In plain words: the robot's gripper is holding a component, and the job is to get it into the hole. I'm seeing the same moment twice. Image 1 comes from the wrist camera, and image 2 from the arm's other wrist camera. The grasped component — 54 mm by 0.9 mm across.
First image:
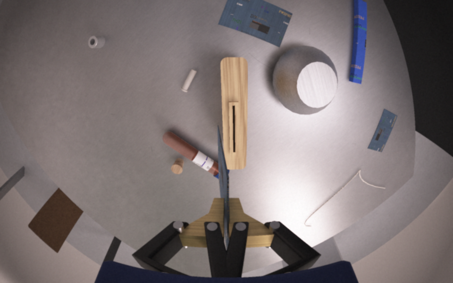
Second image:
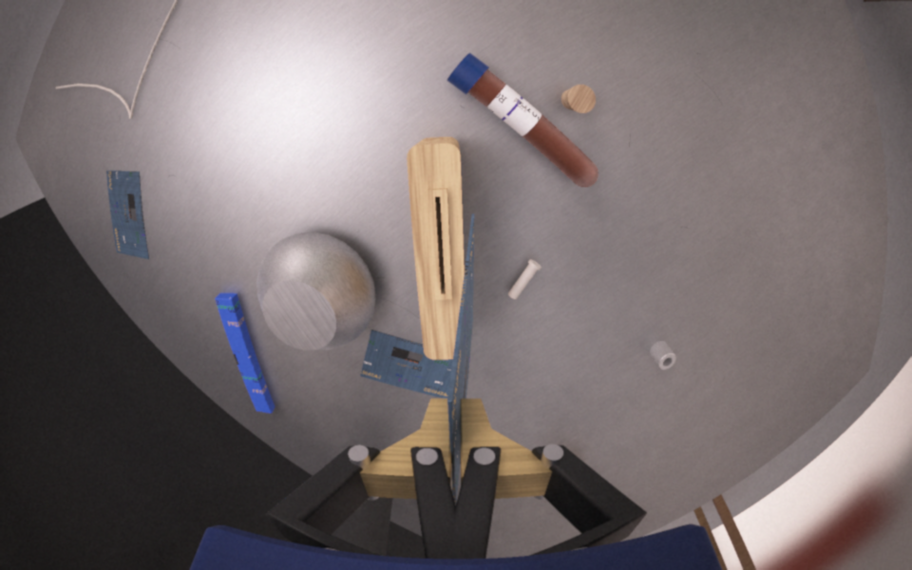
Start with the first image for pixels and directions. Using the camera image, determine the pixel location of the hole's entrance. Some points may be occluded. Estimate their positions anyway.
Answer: (234, 130)
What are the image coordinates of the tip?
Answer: (218, 154)
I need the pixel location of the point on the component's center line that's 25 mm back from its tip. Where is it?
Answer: (220, 167)
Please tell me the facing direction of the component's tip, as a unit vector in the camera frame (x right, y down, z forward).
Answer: [-0.09, -0.33, 0.94]
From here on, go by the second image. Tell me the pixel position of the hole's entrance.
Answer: (440, 247)
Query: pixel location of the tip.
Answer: (472, 273)
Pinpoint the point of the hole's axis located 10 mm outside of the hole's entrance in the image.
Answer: (439, 254)
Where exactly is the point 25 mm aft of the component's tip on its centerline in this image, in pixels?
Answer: (468, 310)
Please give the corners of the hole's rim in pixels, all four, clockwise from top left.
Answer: (435, 196), (440, 196), (445, 293), (440, 294)
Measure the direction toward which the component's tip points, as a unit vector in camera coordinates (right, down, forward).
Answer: [0.09, -0.57, 0.82]
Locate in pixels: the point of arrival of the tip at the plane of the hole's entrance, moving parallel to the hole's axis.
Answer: (469, 238)
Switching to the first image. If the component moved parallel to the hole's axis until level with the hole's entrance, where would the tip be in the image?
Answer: (220, 134)
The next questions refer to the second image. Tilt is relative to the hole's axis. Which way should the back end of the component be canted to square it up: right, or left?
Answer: It should be canted right.
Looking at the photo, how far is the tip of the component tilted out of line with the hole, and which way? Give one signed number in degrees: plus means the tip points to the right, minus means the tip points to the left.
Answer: 5.0°
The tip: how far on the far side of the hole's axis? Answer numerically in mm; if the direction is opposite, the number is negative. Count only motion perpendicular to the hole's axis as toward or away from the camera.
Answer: -5.4
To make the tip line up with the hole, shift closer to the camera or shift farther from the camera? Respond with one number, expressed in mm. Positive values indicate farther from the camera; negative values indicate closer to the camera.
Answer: 5.4
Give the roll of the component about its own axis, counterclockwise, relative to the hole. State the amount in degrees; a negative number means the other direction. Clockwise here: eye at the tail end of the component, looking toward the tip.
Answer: -1.6
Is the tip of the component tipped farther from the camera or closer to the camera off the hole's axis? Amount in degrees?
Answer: 7.8 degrees closer
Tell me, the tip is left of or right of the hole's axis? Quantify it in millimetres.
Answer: 15.1 mm right
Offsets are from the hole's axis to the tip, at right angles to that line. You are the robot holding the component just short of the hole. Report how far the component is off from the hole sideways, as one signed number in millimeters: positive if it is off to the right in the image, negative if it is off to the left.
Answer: +15.1 mm
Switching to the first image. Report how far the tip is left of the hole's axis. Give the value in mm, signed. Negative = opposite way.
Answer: 15.3
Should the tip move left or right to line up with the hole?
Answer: right
